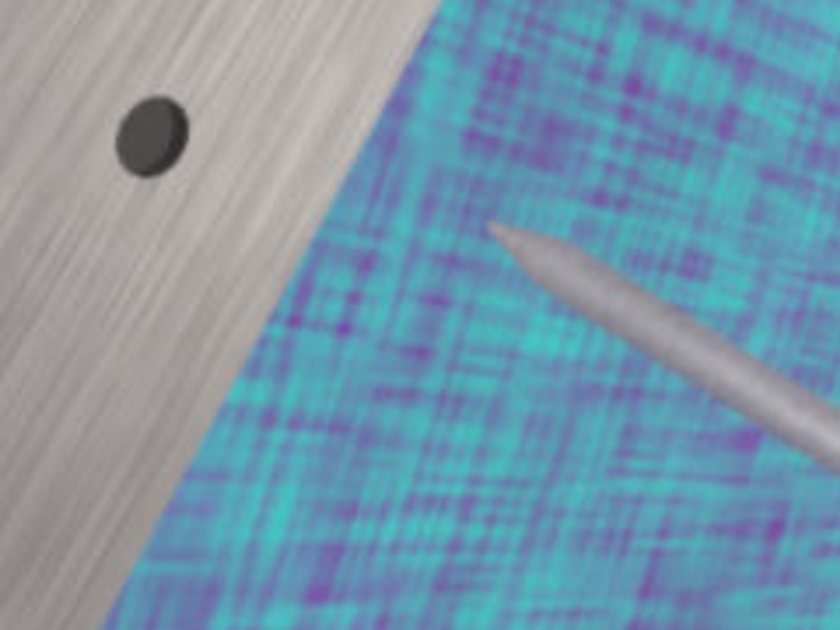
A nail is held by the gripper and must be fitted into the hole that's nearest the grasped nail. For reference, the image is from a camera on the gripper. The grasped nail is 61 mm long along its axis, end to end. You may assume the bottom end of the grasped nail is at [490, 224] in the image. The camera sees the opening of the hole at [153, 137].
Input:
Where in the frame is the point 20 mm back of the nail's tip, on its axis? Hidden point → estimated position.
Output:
[705, 359]
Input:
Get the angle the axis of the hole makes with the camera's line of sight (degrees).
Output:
40.4
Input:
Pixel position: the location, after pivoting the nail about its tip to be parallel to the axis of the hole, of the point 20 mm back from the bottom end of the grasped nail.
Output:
[707, 295]
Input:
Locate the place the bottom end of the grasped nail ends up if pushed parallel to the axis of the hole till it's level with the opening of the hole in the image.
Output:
[156, 115]
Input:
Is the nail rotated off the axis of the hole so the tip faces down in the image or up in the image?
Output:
up
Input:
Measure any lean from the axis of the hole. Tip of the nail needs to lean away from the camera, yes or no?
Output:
Yes
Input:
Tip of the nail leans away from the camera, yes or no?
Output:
No
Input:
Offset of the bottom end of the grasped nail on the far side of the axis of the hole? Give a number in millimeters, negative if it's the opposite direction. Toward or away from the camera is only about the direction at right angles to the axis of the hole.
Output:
-0.5
